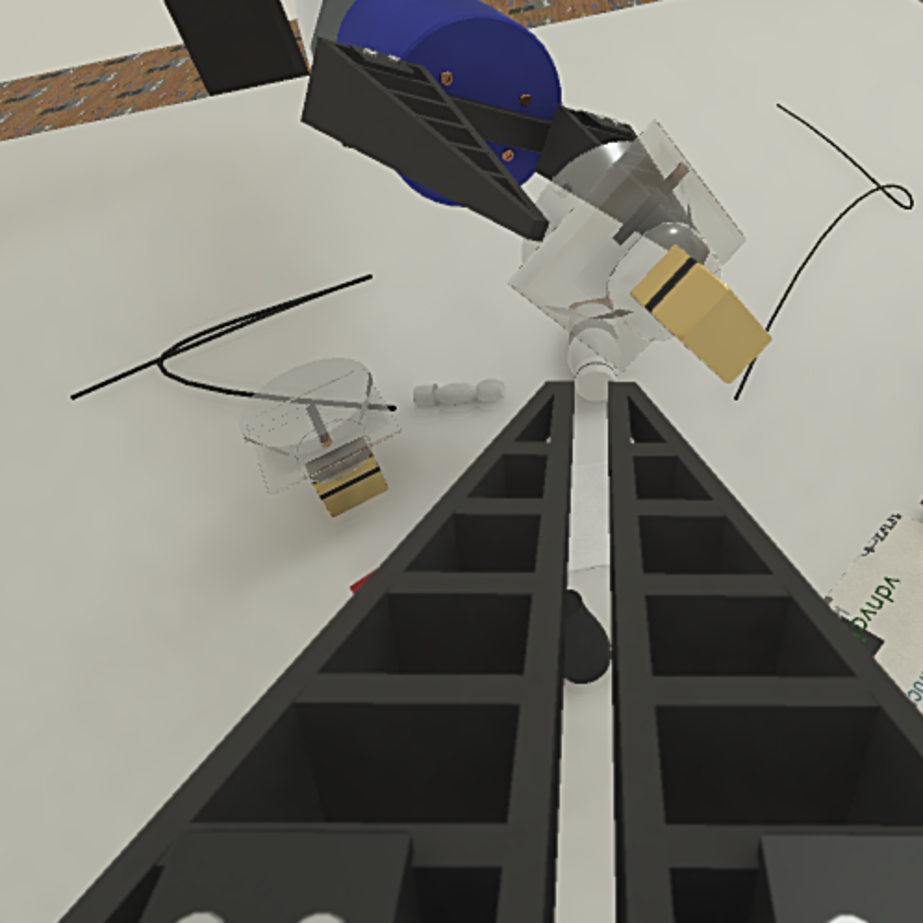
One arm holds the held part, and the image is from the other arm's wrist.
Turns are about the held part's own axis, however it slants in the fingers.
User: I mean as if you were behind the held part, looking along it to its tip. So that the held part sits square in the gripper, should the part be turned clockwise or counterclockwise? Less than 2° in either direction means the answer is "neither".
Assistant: Clockwise

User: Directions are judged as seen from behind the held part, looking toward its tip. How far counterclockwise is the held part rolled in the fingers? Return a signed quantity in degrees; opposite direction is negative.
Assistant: 27

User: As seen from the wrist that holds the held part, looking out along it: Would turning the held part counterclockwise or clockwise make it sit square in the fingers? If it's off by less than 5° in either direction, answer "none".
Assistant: Clockwise
